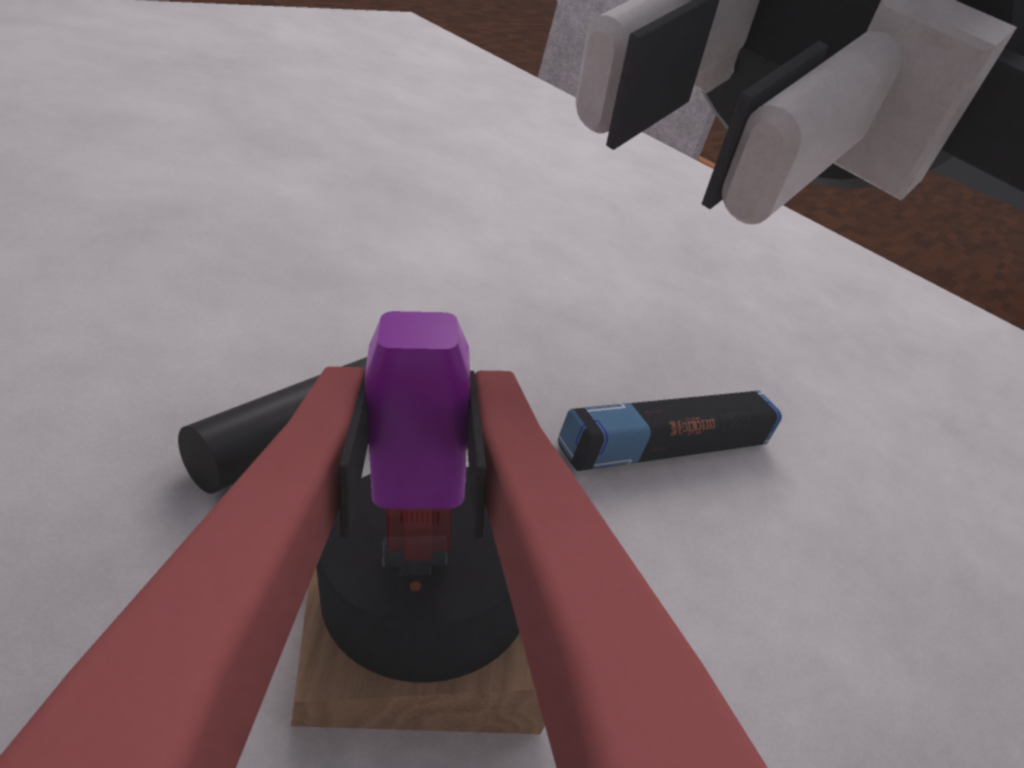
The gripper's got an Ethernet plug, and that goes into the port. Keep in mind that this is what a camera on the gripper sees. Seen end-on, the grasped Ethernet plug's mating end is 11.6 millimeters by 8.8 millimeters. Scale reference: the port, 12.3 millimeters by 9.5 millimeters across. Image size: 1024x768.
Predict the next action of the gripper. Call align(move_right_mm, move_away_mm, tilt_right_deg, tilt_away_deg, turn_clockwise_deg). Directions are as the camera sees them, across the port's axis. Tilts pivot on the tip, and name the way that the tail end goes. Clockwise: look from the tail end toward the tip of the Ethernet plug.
align(-0.8, 0.0, 0, 1, -2)
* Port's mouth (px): [415, 550]
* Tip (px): [419, 538]
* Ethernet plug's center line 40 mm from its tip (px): [418, 371]
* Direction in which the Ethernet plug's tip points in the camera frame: [-0.07, 0.79, 0.62]
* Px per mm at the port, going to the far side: 4.0
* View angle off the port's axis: 40.5 degrees
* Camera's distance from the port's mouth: 15.5 cm
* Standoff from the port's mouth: 4 mm
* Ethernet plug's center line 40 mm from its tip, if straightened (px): [420, 369]
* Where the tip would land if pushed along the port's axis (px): [419, 550]
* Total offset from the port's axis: 1 mm
